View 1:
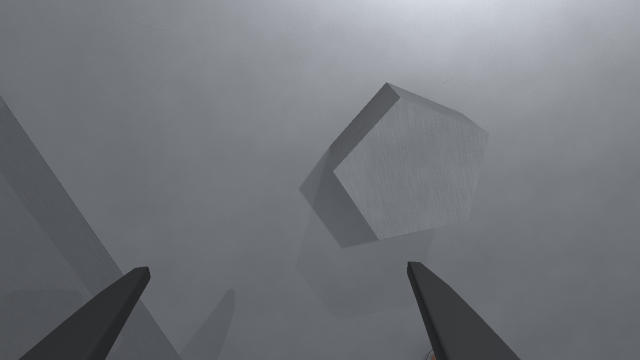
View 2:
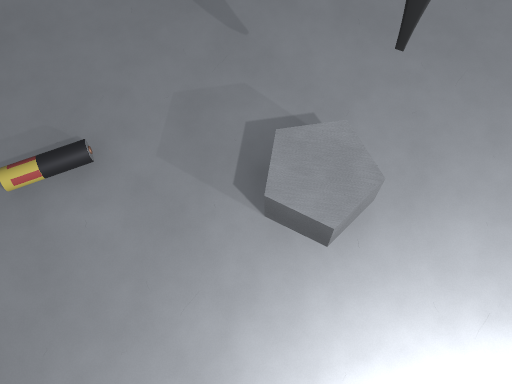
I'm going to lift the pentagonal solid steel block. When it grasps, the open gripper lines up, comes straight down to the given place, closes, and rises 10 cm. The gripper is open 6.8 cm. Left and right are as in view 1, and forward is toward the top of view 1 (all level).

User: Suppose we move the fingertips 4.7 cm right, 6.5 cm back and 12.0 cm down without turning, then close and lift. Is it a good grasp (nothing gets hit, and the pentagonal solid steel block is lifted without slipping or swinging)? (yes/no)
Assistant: no
